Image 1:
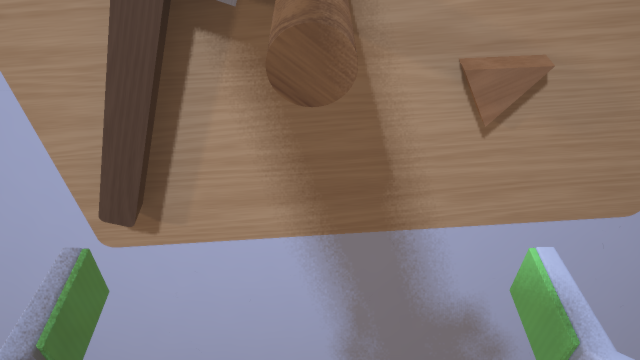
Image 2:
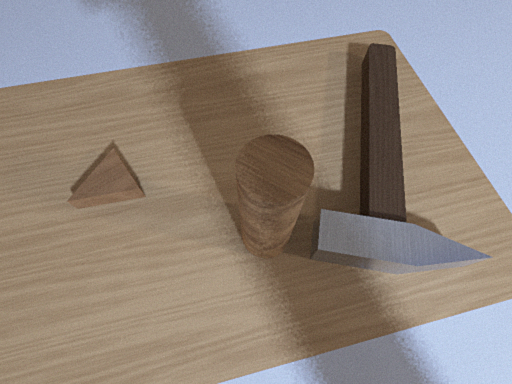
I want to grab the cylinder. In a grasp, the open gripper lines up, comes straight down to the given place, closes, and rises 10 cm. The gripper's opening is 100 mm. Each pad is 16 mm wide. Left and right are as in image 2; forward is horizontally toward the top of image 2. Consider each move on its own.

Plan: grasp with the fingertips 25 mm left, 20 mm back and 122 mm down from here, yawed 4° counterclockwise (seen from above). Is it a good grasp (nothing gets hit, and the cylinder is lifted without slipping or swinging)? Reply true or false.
false

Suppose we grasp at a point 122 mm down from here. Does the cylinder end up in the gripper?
Yes.

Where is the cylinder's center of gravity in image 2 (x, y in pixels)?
(268, 209)
